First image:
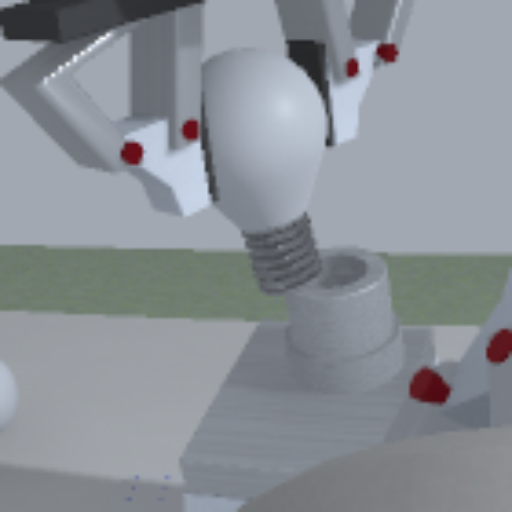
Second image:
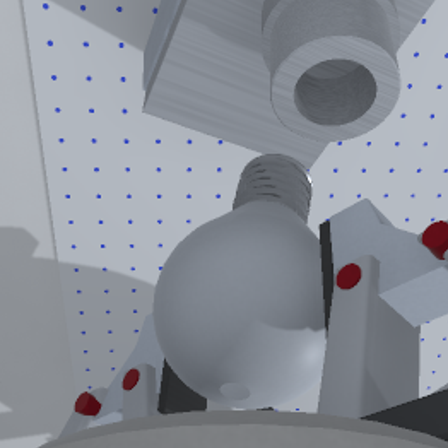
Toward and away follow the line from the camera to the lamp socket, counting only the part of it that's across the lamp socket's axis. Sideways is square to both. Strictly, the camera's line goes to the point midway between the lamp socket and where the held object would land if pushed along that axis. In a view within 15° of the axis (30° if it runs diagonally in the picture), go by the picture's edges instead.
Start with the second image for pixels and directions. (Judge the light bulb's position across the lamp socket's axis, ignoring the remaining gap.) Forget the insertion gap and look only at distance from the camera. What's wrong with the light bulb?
Too far from the camera.

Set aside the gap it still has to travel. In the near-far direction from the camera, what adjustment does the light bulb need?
Move it nearer the camera.

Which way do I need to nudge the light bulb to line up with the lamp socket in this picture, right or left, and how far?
Right, 14 mm

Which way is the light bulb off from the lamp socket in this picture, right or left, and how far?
Left, 14 mm

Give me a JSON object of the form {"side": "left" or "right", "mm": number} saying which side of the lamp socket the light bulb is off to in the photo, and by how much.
{"side": "left", "mm": 14}

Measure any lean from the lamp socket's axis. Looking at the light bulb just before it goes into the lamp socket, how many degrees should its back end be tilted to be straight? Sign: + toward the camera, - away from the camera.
-8°

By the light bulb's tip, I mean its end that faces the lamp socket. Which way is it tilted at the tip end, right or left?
right
